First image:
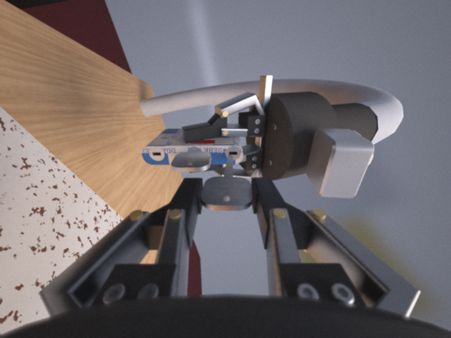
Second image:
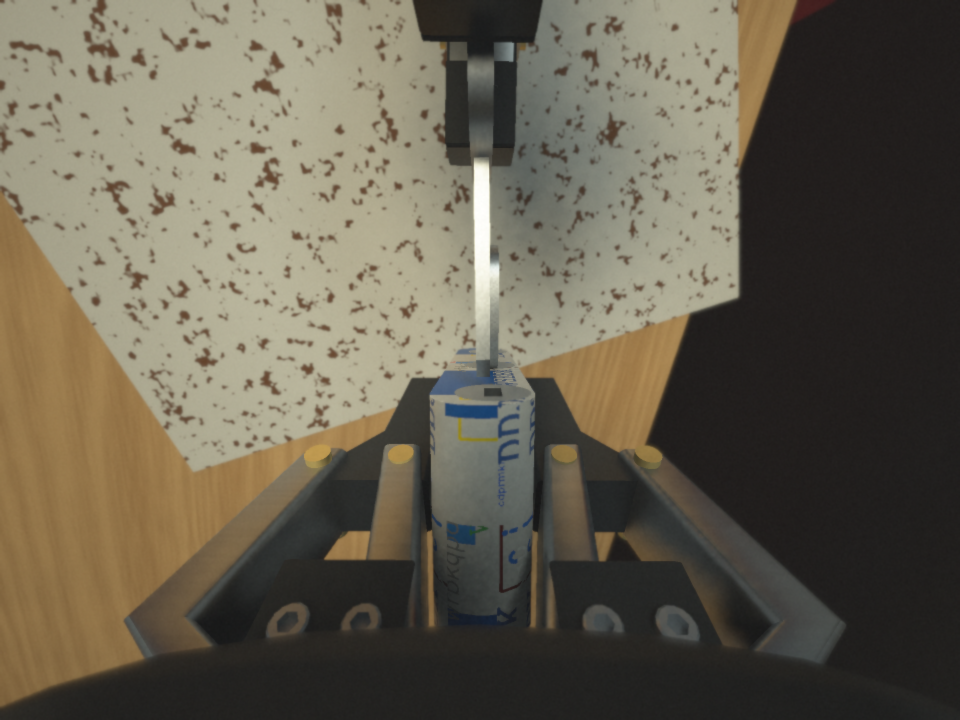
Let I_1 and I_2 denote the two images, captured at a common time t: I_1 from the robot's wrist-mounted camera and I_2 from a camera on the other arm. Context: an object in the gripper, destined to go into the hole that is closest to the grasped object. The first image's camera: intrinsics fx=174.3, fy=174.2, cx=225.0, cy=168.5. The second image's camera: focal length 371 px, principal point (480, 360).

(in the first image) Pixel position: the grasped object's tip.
(229, 156)
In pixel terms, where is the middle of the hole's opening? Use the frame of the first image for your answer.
(233, 153)
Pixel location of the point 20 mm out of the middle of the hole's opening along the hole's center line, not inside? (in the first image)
(234, 164)
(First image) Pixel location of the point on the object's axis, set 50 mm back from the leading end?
(226, 195)
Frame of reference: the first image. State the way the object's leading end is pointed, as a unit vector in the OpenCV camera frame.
[0.05, -0.48, 0.87]
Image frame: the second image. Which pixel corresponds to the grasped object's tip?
(483, 376)
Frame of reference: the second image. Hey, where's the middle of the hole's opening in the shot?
(492, 392)
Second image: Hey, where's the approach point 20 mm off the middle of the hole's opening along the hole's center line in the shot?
(493, 262)
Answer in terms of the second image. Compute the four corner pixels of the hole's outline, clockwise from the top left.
(483, 387), (500, 387), (502, 397), (483, 396)
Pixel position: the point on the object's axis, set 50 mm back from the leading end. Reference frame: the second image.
(480, 54)
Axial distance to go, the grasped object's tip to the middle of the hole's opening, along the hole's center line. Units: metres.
0.0020 m
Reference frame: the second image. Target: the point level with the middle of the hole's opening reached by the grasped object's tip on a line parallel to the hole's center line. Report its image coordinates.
(483, 388)
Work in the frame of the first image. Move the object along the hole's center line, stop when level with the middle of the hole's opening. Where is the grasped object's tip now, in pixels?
(229, 154)
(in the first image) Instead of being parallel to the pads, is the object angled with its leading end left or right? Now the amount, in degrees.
right, 2°
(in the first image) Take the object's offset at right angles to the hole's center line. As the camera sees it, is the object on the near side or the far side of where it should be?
the far side
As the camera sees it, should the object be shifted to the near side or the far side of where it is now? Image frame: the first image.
the near side
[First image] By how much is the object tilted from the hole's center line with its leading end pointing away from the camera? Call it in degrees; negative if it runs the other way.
0
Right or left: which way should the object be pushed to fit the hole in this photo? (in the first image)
It should be pushed to the right.
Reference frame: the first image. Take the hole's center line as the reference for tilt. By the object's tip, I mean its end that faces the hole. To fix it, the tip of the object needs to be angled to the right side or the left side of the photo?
It needs to be angled to the left side.
